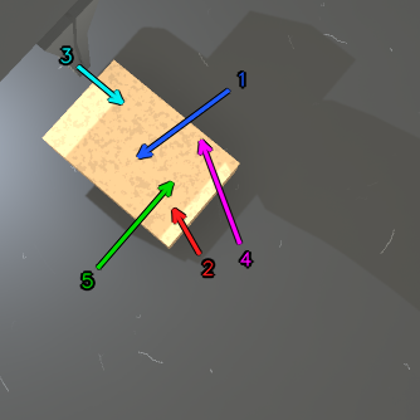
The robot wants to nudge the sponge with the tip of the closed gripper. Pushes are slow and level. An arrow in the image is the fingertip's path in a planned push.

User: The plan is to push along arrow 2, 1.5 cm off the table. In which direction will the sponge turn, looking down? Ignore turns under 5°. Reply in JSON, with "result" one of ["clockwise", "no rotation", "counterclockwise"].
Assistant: {"result": "no rotation"}
